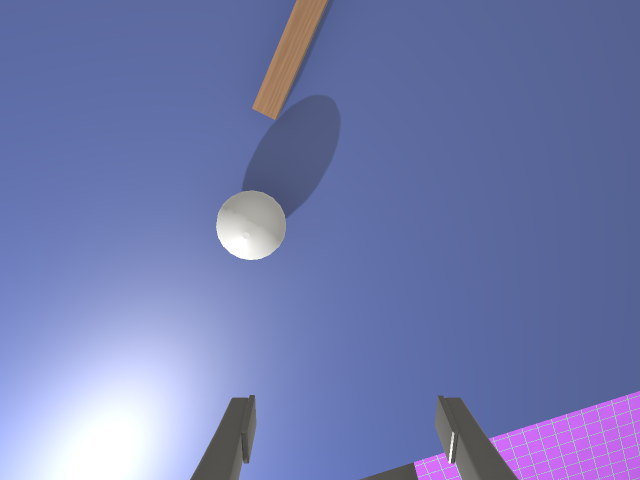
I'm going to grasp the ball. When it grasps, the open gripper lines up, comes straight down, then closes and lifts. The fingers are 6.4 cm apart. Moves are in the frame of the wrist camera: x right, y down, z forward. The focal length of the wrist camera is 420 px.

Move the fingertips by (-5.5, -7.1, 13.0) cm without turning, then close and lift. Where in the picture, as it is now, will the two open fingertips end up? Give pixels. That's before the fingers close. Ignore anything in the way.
(202, 224) and (298, 224)

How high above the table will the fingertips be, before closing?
2.7 cm

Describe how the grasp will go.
It's held firmly, and lifts cleanly.
